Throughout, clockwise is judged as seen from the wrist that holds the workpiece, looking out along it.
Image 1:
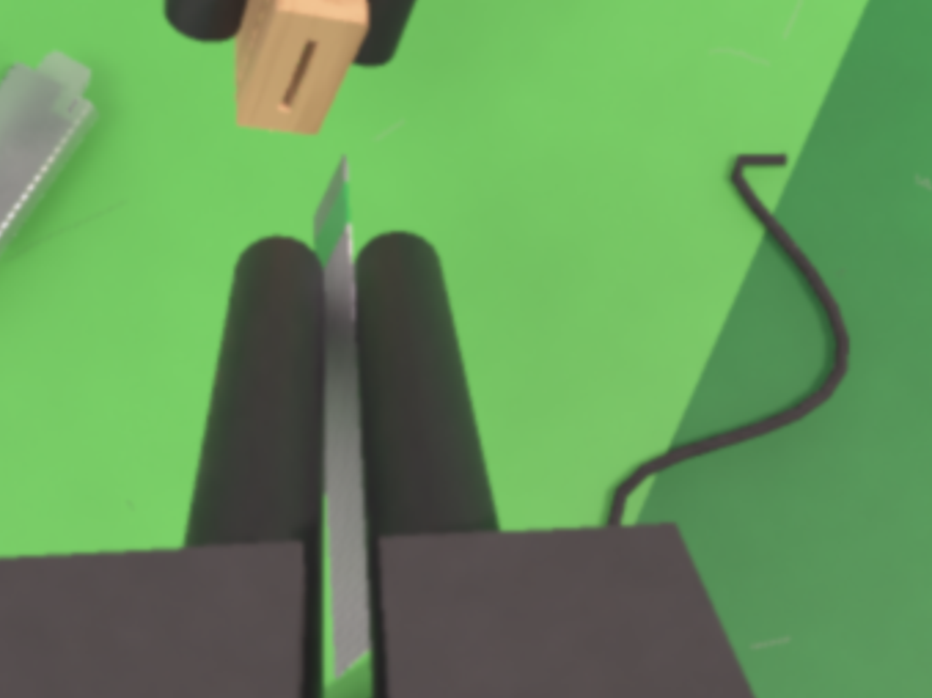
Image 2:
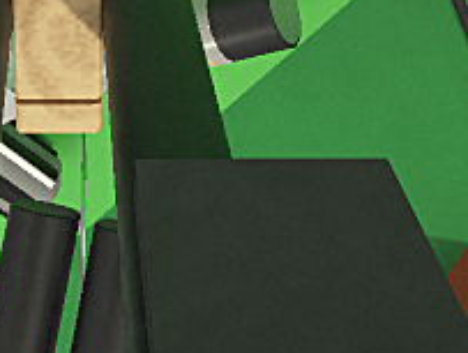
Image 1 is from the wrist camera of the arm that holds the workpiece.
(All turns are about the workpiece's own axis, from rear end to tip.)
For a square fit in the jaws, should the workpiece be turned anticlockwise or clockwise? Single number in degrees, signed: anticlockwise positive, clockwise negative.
18
